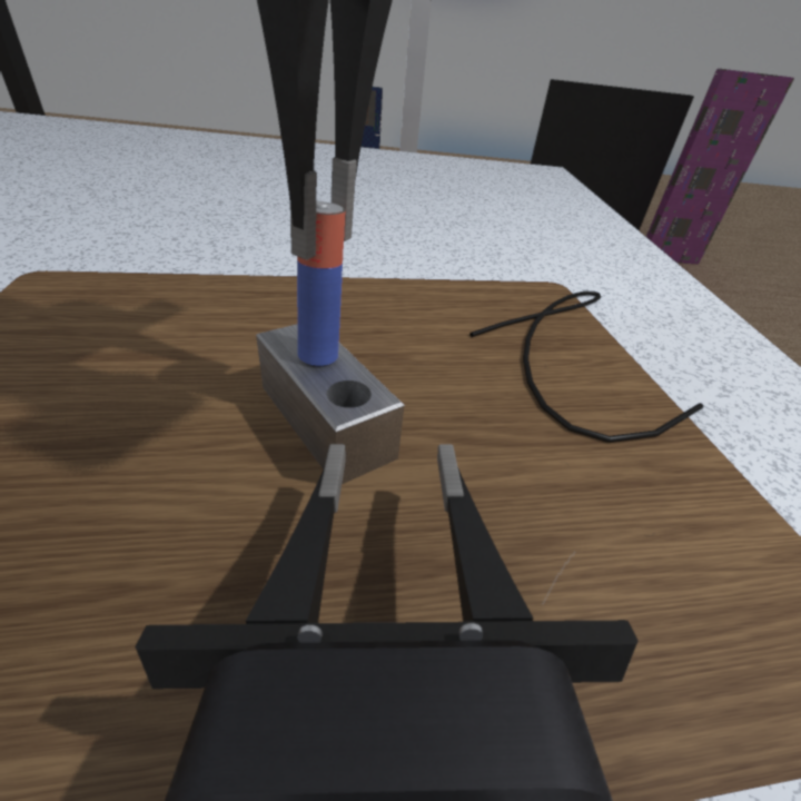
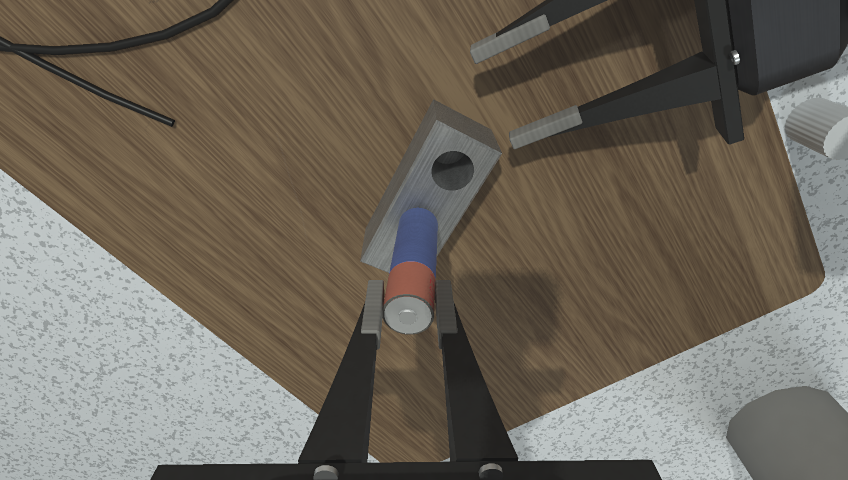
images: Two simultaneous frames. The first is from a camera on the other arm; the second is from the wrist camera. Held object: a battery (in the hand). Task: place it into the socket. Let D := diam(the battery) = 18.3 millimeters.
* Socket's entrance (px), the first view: (349, 393)
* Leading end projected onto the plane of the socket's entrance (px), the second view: (418, 223)
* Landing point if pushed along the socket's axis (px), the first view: (318, 356)
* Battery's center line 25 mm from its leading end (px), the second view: (415, 253)
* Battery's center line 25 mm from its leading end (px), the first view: (319, 305)
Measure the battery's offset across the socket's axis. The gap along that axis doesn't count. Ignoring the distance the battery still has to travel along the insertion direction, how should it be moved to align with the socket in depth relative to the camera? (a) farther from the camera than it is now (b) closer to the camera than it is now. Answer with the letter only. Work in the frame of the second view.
b
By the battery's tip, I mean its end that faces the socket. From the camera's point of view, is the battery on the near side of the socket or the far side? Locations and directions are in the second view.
The far side.
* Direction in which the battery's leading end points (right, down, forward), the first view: [-0.13, 0.80, 0.58]
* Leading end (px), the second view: (418, 224)
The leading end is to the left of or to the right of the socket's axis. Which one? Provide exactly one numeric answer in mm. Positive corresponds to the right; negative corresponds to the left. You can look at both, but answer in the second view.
-18
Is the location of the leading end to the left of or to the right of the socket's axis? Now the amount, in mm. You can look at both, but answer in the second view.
Left, 18 mm
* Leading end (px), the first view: (318, 355)
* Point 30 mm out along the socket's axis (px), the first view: (350, 331)
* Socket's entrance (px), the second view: (452, 171)
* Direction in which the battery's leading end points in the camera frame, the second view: [0.05, -0.52, 0.86]
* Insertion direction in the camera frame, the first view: [-0.09, 0.77, 0.63]
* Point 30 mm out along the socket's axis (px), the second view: (458, 201)
